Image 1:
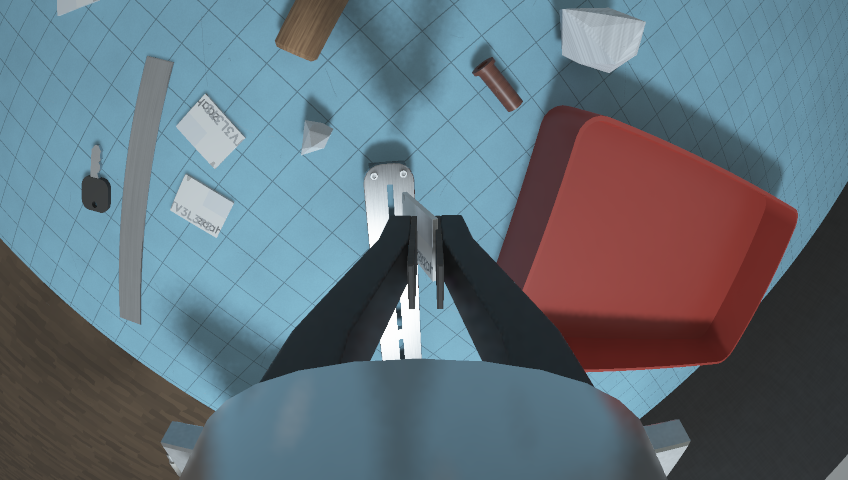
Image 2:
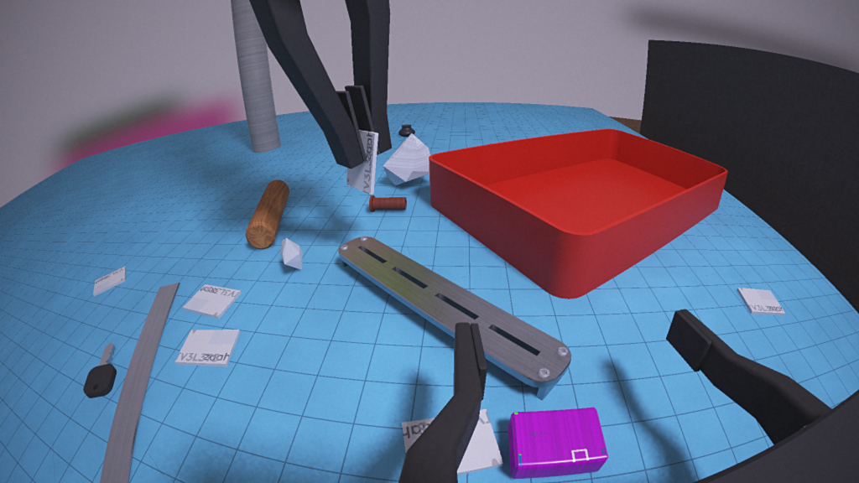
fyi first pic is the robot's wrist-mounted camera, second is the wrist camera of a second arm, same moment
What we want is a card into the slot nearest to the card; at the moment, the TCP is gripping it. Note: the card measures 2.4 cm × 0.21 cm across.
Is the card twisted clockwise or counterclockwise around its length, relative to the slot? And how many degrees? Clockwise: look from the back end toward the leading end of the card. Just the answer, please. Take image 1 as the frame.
0.9° clockwise
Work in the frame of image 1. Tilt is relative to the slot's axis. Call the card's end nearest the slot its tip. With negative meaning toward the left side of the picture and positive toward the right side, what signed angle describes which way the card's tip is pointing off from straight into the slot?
-11.6°
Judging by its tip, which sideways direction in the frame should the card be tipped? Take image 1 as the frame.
Right
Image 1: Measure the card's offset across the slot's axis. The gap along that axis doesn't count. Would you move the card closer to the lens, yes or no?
No
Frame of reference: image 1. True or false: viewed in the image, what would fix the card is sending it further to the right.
False
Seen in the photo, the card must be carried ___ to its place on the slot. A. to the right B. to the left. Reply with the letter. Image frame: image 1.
B
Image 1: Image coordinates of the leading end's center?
(405, 219)
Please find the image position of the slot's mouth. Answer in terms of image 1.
(391, 208)
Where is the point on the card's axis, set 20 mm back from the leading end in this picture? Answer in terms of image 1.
(422, 238)
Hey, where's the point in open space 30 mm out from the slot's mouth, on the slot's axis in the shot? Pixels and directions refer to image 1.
(397, 231)
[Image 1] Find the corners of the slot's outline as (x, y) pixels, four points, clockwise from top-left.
(386, 184), (392, 184), (395, 230), (389, 230)
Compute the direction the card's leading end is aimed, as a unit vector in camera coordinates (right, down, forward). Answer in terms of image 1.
[-0.37, -0.39, 0.84]
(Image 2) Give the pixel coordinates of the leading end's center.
(359, 189)
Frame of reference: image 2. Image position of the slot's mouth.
(371, 254)
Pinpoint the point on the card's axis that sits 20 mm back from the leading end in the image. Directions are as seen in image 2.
(361, 152)
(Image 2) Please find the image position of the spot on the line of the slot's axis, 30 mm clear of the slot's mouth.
(365, 206)
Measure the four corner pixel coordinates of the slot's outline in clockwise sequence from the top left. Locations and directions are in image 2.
(357, 247), (361, 245), (387, 261), (382, 263)
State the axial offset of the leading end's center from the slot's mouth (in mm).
36.7
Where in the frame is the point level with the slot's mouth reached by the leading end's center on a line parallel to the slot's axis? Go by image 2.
(367, 247)
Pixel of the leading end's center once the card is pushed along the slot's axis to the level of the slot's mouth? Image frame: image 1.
(396, 192)
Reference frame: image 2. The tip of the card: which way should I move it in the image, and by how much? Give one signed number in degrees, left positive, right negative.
-10.2°
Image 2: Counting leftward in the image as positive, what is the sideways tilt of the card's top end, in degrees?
-10.2°
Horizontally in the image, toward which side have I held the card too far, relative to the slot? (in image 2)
The left.
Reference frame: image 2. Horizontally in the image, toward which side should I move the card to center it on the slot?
The right.
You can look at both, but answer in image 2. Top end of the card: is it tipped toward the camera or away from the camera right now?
away
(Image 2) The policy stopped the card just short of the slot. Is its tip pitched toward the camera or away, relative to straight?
Its tip is pitched toward the camera.
